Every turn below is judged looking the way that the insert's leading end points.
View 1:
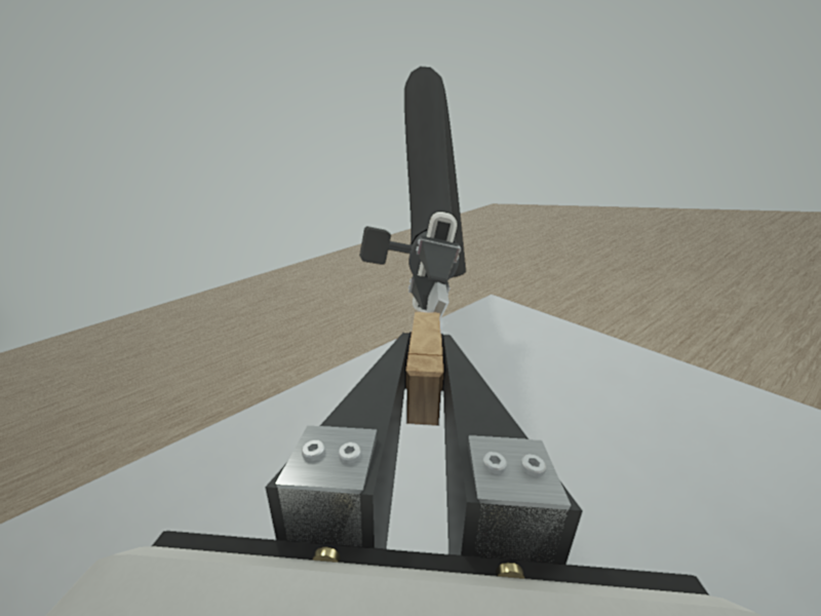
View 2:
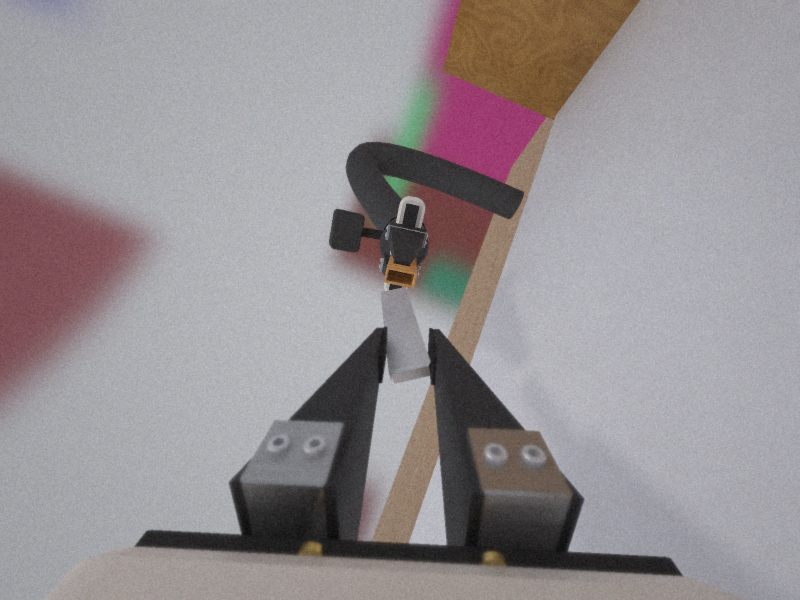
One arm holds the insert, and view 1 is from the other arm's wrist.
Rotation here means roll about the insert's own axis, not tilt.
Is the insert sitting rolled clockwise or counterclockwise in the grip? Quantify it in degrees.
Counterclockwise, 12°
